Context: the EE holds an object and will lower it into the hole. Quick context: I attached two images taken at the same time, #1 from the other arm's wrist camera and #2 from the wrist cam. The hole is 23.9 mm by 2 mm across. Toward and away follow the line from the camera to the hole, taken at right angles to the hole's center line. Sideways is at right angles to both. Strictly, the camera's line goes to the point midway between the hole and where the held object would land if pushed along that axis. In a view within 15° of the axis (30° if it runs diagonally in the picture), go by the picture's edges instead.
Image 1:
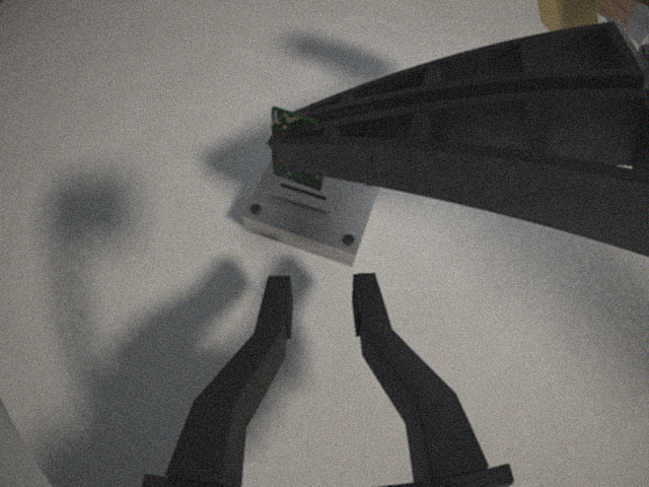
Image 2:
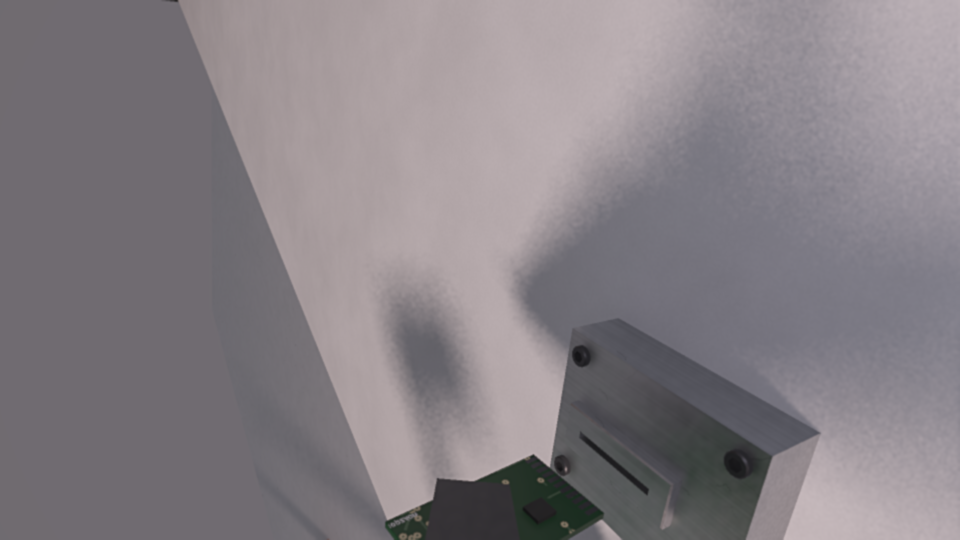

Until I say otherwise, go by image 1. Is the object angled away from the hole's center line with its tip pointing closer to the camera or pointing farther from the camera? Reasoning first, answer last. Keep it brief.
Tip at (296, 181)
30 mm back along its center line: (300, 139)
If it were straight, that would be at (293, 137)
The difference has a component of 2.1 px closer to the camera
At about 1.97 px/mm, that's 2.1 / 1.97 = 1.1 mm
Its tail end leans asin(1.1 / 30) = 2° that way, so its tip points farther from the camera
=> Farther

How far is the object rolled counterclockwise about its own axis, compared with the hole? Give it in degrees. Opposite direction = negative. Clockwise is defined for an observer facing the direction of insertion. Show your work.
Across its tip, its midline runs from (273, 172) to (320, 190)
Matched to the hole, that would run from (272, 172) to (320, 190)
So it's rolled about 0°
=> 0

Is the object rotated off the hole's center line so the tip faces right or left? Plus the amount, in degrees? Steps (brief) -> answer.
Tip at (296, 181)
30 mm back along its center line: (300, 139)
If it were straight, that would be at (293, 137)
The difference has a component of 7.3 px right
At about 2.66 px/mm, that's 7.3 / 2.66 = 2.7 mm
Its tail end leans asin(2.7 / 30) = 5° that way, so its tip points left
=> 5° left

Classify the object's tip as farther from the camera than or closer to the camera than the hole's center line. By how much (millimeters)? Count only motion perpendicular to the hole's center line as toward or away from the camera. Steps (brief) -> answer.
Image 1: tip at (296, 181), hole at (303, 191)
Image 2: tip at (566, 484), hole at (611, 461)
Let g be the gap along the axis, d the offset away from image 1's camera, and s the offset to the right in image 1
s ≈ -2.7 mm
In image 1 it looks 4.8 mm out along the axis: 0.53 g + 0.84 d + 0.01 s = 4.8
In image 2 it looks 11.9 mm out along the axis: 0.78 g - 0.26 d - 0.57 s = 11.9
Solving: g = 12.6 mm, d = -2.2 mm
=> 2.2 mm closer
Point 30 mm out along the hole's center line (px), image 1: (301, 153)
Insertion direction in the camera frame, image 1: [-0.02, 0.40, 0.92]
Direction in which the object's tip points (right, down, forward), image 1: [-0.12, 0.37, 0.92]
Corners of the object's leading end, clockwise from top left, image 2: (534, 453), (605, 512), (603, 518), (533, 458)
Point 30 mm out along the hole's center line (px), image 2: (512, 500)
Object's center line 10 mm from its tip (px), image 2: (536, 499)
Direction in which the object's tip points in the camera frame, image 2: [0.79, -0.14, 0.60]
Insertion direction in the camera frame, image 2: [0.84, -0.11, 0.53]
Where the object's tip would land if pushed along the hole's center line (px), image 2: (605, 468)
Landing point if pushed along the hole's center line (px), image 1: (297, 196)
